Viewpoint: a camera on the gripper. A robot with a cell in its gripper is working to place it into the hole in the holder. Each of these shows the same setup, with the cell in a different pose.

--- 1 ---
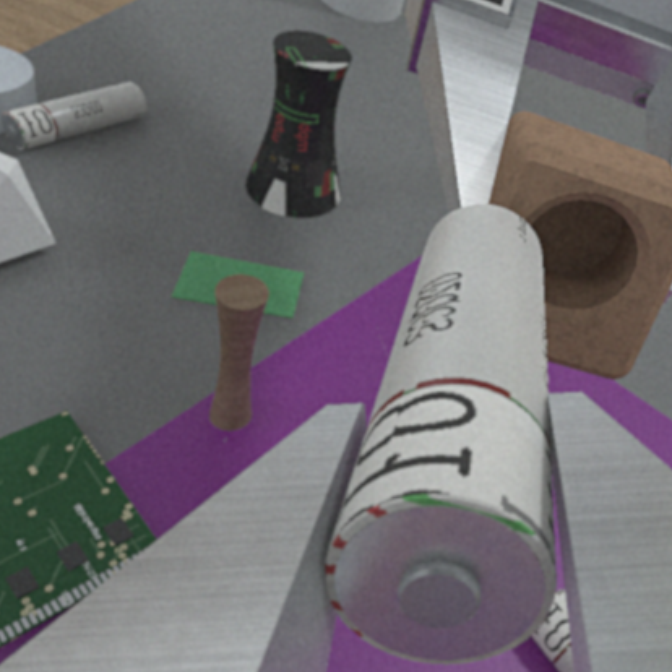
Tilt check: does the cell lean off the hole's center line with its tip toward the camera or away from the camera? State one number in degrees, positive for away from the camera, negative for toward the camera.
-1

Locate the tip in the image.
[483, 258]

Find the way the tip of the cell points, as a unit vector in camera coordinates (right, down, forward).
[0.00, -0.43, 0.90]

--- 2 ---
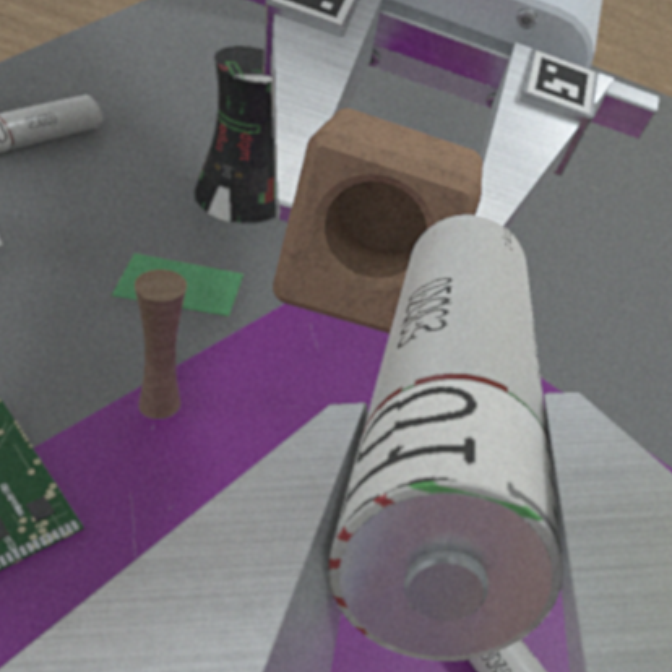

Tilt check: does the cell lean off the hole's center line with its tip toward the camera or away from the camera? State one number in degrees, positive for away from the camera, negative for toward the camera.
0

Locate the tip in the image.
[468, 269]

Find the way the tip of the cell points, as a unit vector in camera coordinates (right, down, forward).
[-0.04, -0.39, 0.92]

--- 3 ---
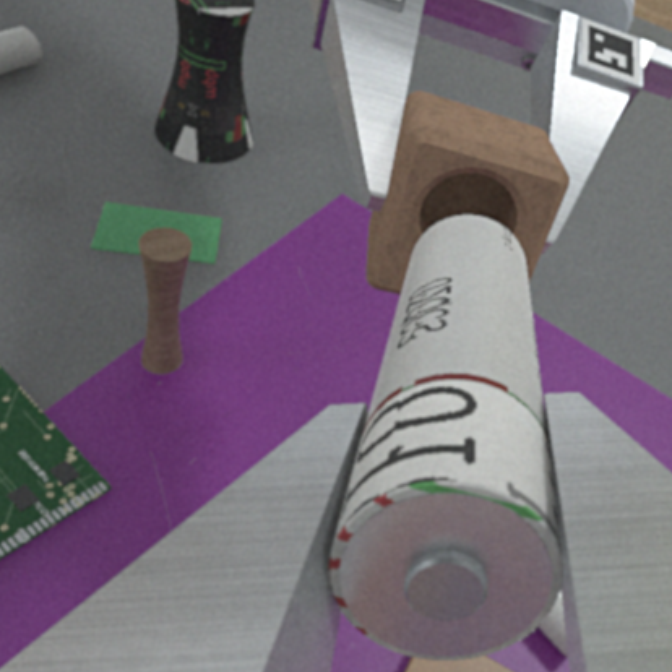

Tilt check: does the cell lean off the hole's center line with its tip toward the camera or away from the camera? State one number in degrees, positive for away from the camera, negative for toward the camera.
8

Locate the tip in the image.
[468, 269]

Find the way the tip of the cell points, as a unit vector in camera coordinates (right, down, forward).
[-0.04, -0.39, 0.92]

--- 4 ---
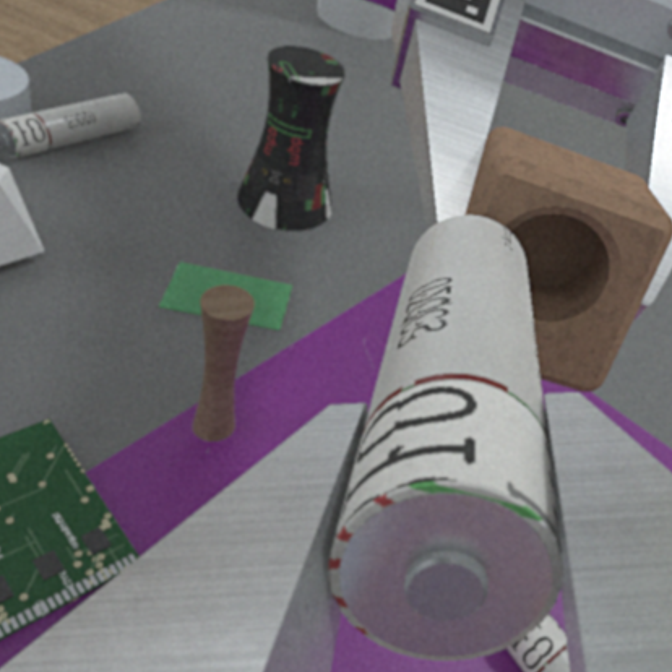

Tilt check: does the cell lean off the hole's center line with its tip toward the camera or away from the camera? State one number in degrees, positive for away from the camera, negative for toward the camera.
0

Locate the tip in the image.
[468, 269]

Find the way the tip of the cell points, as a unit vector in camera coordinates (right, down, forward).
[-0.04, -0.39, 0.92]

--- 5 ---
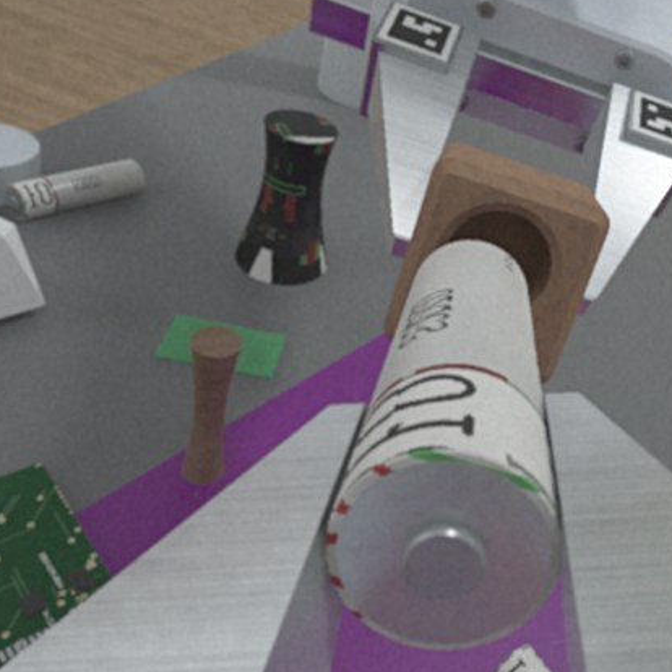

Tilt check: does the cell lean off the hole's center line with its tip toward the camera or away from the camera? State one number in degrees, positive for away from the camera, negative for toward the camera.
0

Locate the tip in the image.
[470, 295]

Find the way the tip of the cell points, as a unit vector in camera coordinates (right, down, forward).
[-0.04, -0.30, 0.95]
